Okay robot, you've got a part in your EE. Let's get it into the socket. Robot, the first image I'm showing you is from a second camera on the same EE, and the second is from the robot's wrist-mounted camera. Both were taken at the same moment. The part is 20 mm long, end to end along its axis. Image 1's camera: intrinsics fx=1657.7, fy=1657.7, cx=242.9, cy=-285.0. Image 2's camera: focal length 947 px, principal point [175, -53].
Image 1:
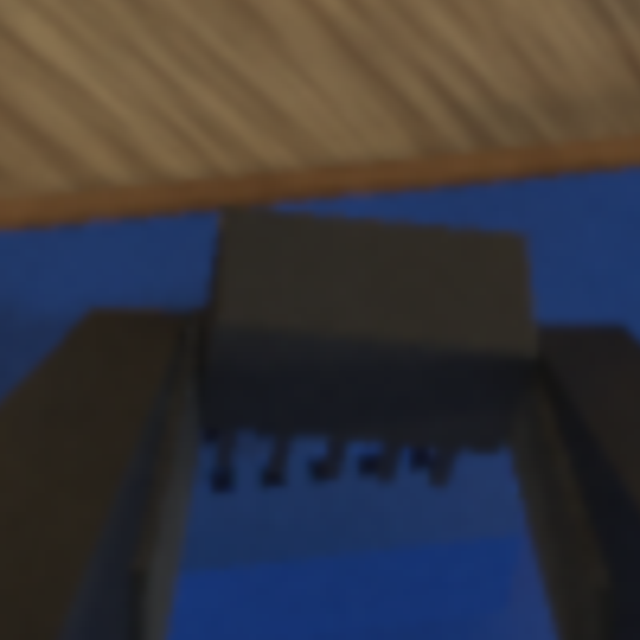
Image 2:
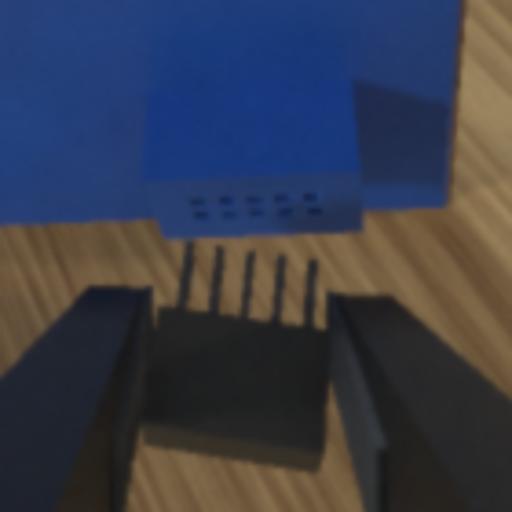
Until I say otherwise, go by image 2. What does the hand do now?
Tilt the part's back end 6 deg to the right, pivoting on its leading end. Twist it 9 deg anticlockwise, as seen from its back end. Move the part 1 mm to the right and 4 mm further from the camera. Then push it straight in.
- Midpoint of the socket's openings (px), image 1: [316, 442]
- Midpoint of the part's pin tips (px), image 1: [330, 444]
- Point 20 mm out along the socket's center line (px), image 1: [320, 294]
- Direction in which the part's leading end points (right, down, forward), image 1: [-0.09, 0.76, 0.64]
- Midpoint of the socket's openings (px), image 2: [256, 207]
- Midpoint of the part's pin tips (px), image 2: [250, 258]
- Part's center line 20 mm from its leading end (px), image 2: [230, 446]
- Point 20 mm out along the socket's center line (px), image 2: [258, 375]
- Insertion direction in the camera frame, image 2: [0.04, -0.74, 0.68]
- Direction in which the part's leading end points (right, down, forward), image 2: [0.15, -0.74, 0.65]
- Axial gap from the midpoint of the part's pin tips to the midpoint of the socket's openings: 9 mm
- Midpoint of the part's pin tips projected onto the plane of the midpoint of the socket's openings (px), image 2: [250, 191]
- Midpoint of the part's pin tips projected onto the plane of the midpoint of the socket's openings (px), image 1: [328, 501]
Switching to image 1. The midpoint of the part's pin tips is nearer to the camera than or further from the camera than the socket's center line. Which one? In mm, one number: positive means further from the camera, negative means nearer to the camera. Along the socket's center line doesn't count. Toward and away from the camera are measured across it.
-4
